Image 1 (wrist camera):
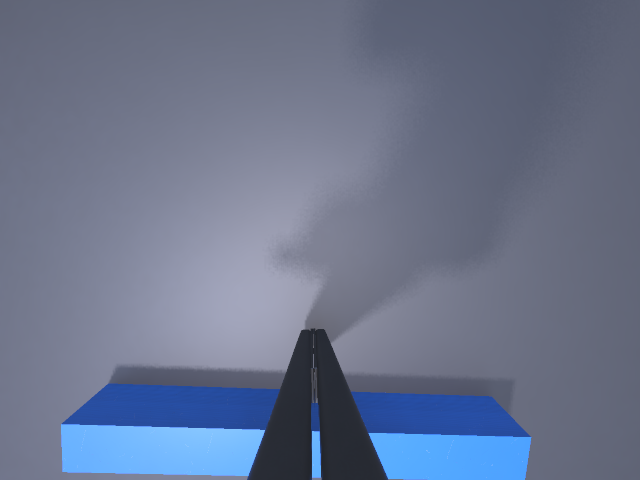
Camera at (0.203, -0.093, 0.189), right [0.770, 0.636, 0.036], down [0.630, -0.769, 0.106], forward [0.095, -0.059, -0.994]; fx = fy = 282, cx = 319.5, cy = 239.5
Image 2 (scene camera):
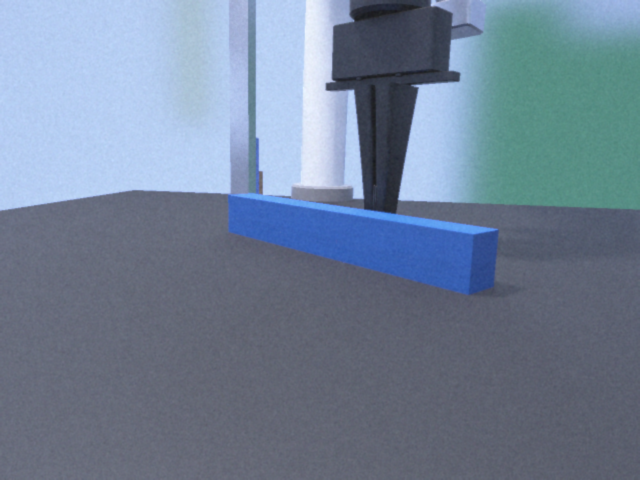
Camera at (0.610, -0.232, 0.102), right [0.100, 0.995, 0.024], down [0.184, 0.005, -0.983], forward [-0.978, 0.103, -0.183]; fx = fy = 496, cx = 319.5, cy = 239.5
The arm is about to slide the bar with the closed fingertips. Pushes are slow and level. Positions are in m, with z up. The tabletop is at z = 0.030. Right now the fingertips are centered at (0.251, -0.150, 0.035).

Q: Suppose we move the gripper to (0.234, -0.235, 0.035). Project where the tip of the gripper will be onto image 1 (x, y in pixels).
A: (196, 432)

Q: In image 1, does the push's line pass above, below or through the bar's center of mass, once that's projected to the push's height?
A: Above it

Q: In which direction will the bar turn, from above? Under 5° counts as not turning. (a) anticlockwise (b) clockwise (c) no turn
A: a

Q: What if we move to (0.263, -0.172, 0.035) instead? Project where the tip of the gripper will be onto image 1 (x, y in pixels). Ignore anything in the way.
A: (303, 381)

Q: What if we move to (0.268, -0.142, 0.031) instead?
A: (343, 345)
